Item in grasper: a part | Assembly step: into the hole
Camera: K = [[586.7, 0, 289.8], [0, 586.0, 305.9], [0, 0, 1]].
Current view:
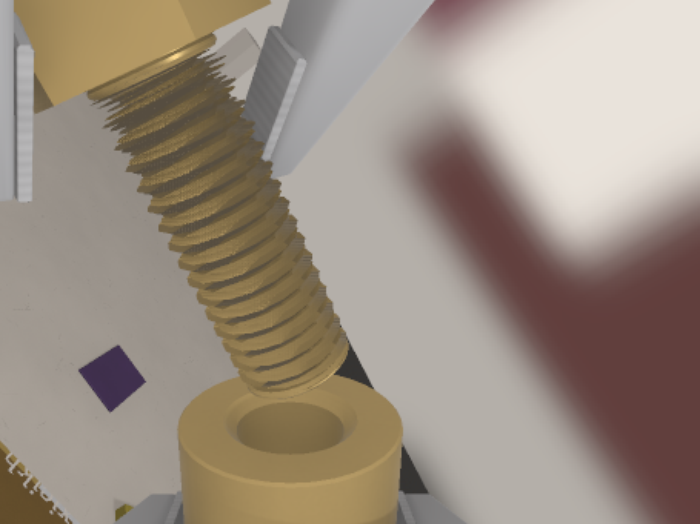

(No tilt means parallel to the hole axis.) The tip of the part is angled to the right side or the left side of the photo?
It is angled to the right side.

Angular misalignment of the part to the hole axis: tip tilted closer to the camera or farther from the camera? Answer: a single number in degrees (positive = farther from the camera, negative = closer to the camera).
9

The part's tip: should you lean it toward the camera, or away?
toward

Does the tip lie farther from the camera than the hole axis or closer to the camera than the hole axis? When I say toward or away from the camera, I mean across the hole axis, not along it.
closer

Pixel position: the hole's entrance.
[290, 416]

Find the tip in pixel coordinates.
[297, 364]

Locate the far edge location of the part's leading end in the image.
[294, 338]

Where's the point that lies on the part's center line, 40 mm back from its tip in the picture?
[160, 84]

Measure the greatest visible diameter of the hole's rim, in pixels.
108 px

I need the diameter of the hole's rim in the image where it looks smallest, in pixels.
55 px

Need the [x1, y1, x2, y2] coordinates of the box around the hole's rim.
[236, 391, 344, 446]

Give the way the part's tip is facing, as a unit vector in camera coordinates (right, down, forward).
[0.38, 0.81, 0.44]

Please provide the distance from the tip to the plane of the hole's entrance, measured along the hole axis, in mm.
11.6 mm

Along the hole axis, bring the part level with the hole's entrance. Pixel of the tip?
[297, 436]
